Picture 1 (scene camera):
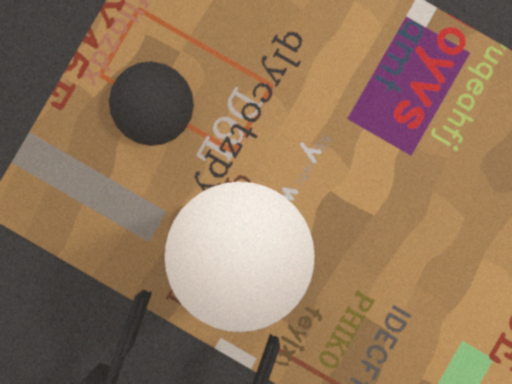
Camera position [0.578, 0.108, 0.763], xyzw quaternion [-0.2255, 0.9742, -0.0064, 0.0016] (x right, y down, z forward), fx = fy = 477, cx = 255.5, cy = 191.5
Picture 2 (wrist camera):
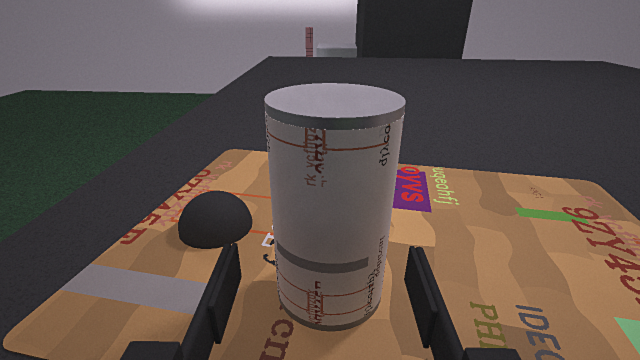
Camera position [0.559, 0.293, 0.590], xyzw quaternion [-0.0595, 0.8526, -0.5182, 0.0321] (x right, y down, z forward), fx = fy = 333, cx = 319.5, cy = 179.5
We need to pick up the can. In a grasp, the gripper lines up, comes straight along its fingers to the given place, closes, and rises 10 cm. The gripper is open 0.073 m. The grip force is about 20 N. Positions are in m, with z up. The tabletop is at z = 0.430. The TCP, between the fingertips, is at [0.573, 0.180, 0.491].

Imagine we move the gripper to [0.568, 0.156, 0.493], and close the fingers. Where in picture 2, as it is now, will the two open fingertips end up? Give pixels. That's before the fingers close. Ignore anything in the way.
[265, 226] and [411, 228]

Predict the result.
It slips out as the fingers close.

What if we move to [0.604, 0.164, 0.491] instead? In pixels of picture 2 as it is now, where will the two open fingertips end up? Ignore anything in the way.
[191, 232] and [339, 234]

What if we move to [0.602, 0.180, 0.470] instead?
[185, 287] and [337, 290]

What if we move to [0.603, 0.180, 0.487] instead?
[177, 260] and [337, 263]

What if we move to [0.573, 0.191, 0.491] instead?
[230, 277] and [408, 281]
